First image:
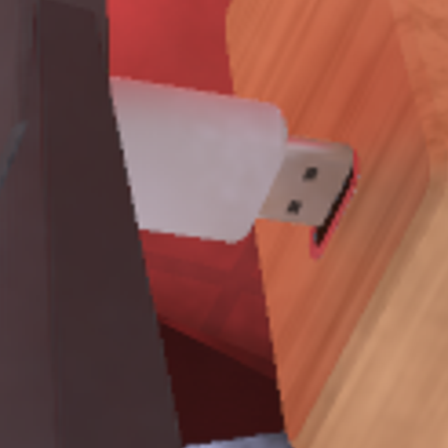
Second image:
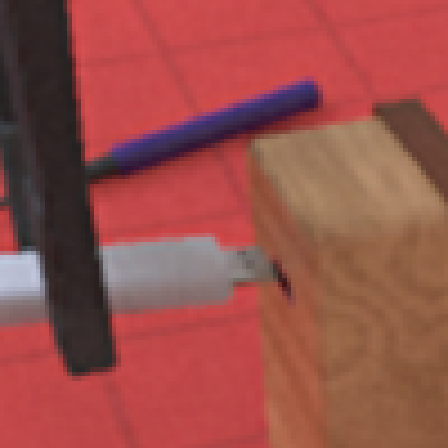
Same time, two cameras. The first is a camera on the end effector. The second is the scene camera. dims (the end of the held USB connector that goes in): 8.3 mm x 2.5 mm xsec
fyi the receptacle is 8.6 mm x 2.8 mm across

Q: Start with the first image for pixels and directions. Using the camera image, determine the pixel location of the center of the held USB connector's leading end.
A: (335, 186)

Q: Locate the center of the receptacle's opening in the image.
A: (333, 205)

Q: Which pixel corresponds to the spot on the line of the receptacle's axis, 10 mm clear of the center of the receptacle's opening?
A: (222, 179)

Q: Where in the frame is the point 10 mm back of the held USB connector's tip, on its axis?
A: (224, 168)

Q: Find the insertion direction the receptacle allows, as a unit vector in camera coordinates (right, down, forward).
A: [0.93, 0.25, 0.28]

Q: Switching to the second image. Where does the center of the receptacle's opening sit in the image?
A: (283, 280)

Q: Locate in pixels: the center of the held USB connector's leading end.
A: (268, 264)

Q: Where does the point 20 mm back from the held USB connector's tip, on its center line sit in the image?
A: (129, 278)

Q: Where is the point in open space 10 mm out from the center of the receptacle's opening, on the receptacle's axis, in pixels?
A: (215, 294)

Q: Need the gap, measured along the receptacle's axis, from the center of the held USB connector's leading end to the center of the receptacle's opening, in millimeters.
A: 1.2

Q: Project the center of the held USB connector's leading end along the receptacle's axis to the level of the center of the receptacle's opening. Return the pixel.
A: (276, 262)

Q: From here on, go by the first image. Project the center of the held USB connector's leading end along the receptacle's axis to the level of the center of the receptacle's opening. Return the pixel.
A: (349, 189)

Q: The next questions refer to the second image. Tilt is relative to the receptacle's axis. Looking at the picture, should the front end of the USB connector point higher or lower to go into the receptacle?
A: higher

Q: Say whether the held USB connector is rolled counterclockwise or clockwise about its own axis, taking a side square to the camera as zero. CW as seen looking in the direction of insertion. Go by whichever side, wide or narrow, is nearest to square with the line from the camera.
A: Clockwise

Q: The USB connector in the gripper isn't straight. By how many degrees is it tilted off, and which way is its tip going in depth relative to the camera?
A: 3.5°, tip away from the camera

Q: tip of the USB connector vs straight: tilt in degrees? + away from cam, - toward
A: +3.5°

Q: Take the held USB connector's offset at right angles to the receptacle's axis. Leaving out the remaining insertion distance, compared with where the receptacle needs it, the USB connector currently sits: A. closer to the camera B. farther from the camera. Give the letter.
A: B
